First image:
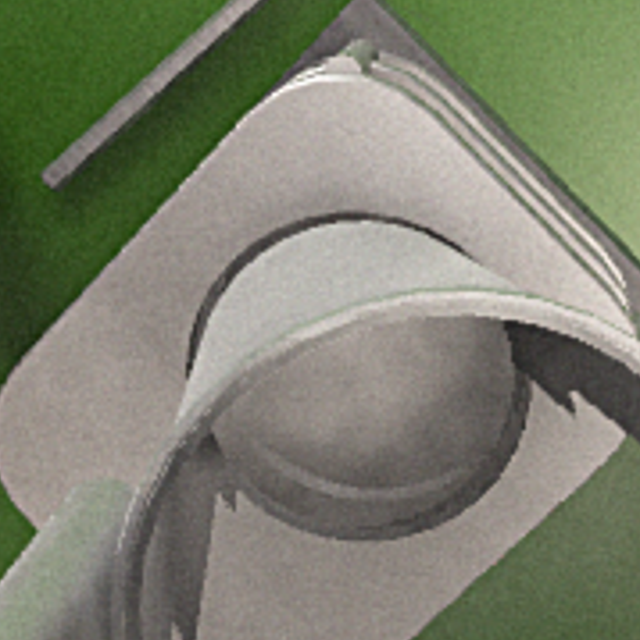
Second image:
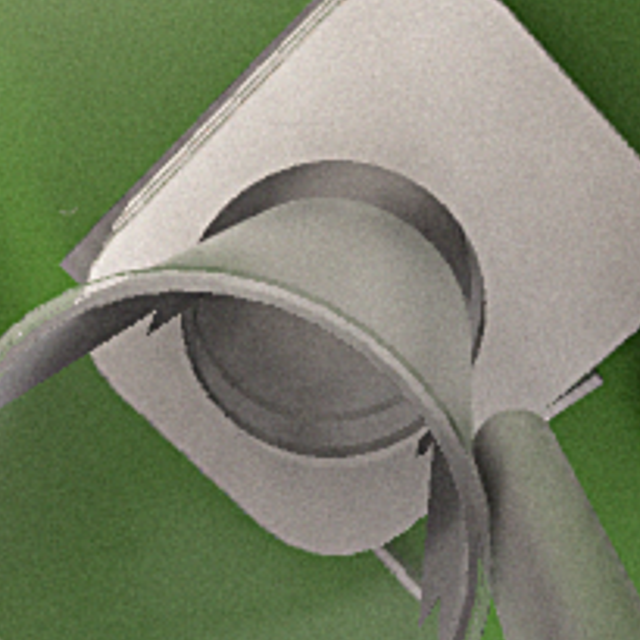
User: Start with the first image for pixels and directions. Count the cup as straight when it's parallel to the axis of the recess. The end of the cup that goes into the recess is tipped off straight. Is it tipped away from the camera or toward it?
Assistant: away
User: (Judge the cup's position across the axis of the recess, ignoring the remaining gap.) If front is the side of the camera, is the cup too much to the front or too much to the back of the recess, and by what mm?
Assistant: Too much to the front, 2.4 mm.
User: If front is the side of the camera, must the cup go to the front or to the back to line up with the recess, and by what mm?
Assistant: To the back, 2.4 mm.
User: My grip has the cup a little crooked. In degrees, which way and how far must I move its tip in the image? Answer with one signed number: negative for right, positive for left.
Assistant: -11°
